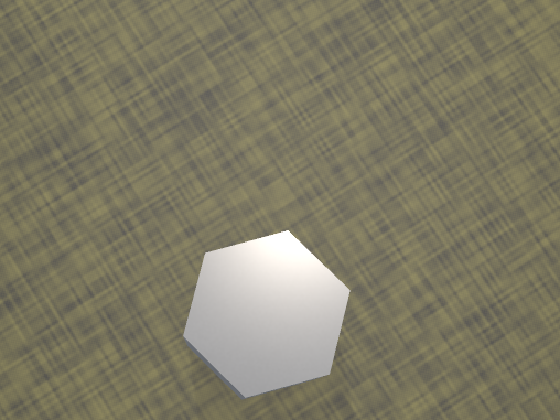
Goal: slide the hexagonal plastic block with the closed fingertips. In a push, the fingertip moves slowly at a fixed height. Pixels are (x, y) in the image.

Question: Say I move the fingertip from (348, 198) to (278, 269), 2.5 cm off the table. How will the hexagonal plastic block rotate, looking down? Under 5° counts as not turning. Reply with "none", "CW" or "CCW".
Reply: CCW
